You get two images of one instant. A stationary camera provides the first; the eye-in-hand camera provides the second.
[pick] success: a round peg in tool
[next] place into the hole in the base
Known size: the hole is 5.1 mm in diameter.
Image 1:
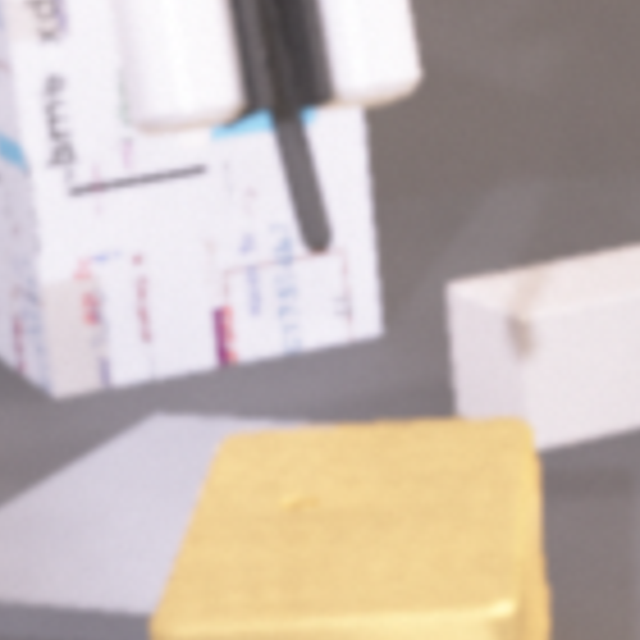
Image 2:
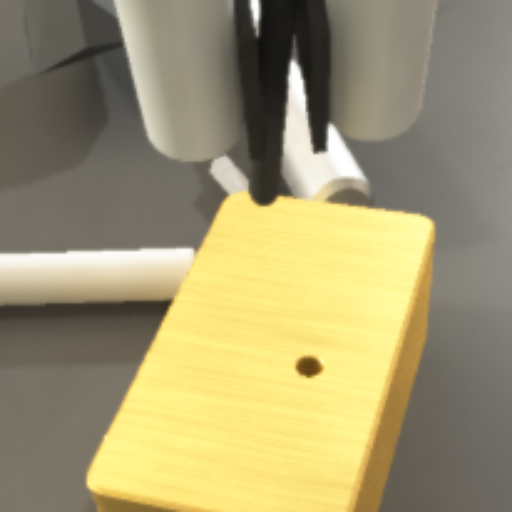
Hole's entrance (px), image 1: (300, 502)
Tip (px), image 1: (320, 253)
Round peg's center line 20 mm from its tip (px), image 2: (271, 88)
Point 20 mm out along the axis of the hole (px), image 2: (304, 284)
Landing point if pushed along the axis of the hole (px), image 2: (278, 358)
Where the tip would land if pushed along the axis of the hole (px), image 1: (344, 500)
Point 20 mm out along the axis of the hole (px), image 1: (287, 363)
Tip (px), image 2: (263, 202)
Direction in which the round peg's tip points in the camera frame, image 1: [0.22, 0.92, 0.31]
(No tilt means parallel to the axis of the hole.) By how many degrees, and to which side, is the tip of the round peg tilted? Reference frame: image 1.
8.6° to the right
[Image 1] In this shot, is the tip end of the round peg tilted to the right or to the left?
It's tilted to the right.
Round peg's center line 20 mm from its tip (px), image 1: (284, 109)
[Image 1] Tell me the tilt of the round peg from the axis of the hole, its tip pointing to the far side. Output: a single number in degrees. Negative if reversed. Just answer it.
-2.9
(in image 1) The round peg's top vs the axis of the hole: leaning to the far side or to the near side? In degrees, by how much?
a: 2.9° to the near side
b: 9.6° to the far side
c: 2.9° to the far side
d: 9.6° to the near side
c
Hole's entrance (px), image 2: (309, 366)
